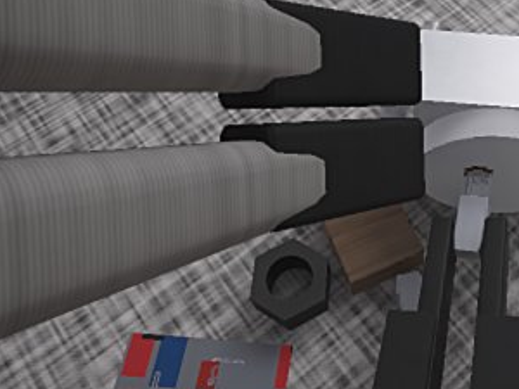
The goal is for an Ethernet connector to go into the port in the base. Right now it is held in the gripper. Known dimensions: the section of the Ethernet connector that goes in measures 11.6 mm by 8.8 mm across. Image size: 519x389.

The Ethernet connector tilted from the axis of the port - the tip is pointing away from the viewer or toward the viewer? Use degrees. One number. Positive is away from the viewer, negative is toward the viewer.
-1
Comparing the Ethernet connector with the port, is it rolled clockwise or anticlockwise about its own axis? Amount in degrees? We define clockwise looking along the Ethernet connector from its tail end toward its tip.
Can't tell exactly from this view: somewhere between 2° anticlockwise and 38° anticlockwise. A closer look or another angle would help.
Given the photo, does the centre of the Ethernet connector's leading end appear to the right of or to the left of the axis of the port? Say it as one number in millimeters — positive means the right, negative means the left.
+0.9
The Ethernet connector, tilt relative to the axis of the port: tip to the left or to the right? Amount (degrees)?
6° right
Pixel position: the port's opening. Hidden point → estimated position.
(478, 172)
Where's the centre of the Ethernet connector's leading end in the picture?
(479, 174)
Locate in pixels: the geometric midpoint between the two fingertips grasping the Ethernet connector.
(471, 228)
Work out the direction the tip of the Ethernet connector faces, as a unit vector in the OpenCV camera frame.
[0.20, -0.84, 0.51]
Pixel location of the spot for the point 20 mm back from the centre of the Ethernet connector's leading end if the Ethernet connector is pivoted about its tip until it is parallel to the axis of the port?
(479, 210)
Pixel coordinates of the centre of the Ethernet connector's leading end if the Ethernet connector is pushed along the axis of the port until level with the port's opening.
(480, 169)
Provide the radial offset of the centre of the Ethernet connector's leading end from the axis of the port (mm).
3.4
